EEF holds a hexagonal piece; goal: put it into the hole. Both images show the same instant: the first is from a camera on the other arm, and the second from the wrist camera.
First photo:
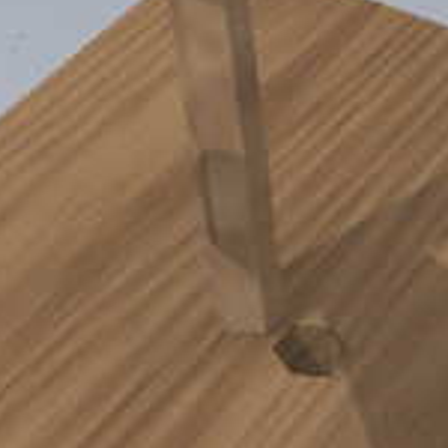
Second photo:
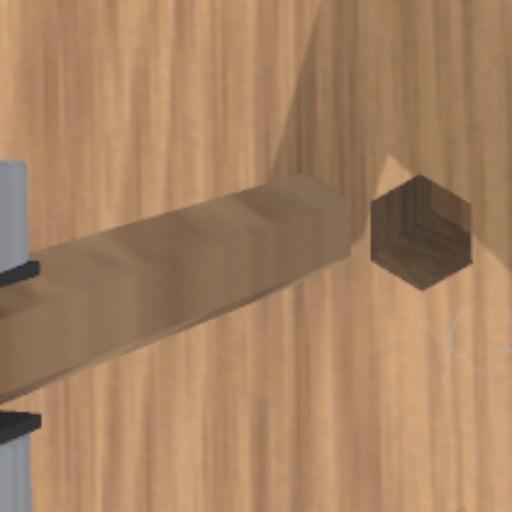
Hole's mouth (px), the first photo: (311, 350)
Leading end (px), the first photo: (249, 312)
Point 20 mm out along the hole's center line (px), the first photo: (320, 200)
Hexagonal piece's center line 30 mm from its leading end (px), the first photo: (216, 61)
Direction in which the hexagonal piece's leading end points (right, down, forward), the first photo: [0.17, 0.83, 0.52]
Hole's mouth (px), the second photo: (421, 232)
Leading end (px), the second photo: (306, 226)
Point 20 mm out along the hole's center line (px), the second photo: (358, 286)
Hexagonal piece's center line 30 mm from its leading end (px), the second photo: (105, 296)
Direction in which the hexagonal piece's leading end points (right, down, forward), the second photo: [0.39, -0.01, 0.92]
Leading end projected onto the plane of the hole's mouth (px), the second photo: (308, 224)
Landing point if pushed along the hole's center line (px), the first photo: (249, 316)
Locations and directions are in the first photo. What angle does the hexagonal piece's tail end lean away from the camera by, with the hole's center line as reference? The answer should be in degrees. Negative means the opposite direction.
5
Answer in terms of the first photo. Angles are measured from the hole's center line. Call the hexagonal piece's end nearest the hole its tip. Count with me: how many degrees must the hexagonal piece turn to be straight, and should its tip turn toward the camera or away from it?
5 degrees, away from the camera.
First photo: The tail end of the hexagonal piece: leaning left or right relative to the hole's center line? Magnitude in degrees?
Left, 7°
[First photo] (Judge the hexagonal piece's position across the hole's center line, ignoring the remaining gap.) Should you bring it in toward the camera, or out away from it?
In toward the camera
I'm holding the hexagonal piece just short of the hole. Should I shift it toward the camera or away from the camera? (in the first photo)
I should shift it toward the camera.
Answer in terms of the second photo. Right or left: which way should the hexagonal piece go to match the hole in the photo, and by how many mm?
Right, 7.4 mm
